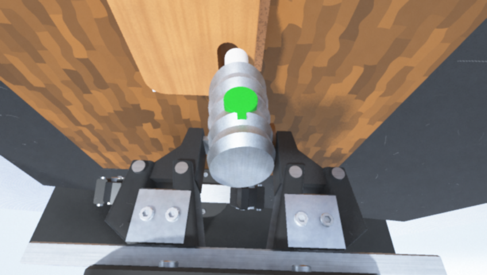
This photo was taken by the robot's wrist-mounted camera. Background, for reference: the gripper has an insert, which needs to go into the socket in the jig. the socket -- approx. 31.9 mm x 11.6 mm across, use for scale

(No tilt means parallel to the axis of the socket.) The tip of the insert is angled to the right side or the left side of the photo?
It is angled to the left side.

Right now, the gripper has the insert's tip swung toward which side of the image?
Left

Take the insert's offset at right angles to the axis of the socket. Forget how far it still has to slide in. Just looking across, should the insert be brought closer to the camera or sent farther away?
farther away

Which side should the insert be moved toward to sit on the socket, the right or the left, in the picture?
left

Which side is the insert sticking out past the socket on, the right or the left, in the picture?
right
